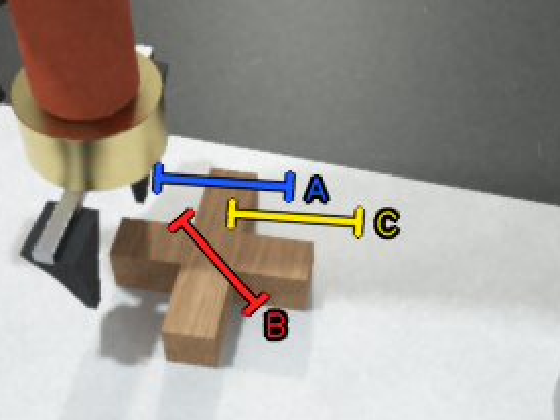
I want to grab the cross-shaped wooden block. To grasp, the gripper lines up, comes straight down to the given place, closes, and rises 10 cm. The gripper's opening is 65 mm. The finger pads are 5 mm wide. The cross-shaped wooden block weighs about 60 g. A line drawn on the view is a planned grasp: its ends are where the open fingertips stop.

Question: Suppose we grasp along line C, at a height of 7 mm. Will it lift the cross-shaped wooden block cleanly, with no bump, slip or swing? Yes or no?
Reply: No
